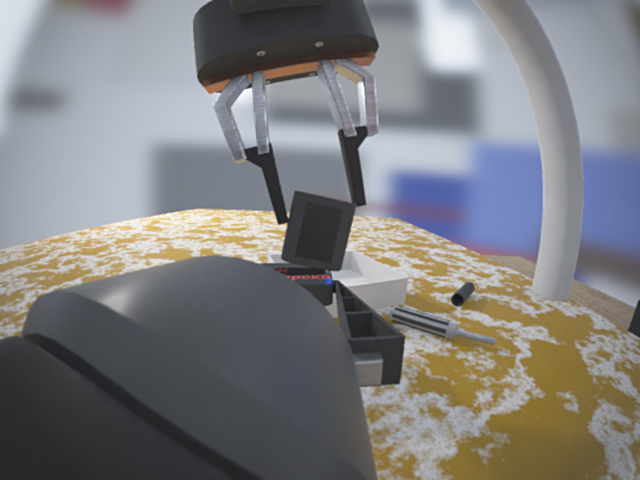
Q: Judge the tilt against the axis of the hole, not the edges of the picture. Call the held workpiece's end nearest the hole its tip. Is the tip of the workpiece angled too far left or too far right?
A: Too far left
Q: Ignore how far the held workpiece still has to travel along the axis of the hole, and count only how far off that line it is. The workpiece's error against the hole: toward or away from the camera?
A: Toward
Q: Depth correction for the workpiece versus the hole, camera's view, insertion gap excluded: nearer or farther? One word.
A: farther
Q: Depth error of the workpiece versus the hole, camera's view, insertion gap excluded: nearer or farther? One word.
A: nearer
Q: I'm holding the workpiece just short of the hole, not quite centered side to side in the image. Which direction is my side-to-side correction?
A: Leftward.
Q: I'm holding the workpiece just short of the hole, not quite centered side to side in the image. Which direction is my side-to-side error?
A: Rightward.
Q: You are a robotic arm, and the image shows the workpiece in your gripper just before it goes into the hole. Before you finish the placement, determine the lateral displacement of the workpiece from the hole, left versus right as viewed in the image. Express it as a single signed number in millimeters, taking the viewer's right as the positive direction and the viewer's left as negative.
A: +8.8 mm
